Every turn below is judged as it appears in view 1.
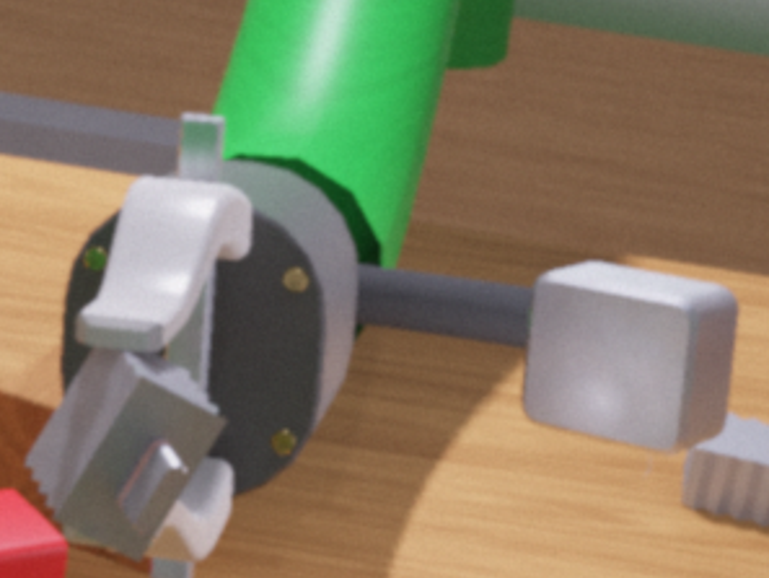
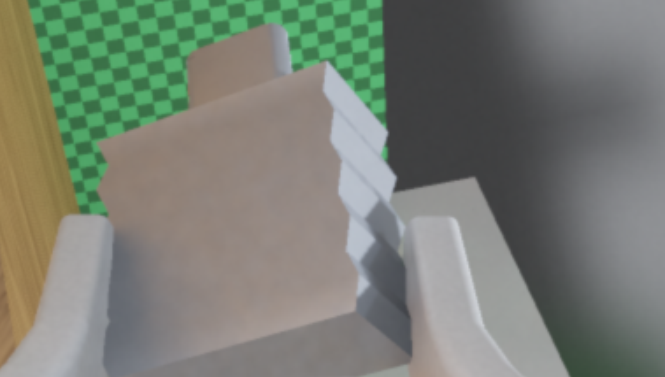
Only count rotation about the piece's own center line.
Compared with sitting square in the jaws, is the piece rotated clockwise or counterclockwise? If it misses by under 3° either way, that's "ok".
clockwise
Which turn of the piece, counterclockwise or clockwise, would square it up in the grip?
counterclockwise
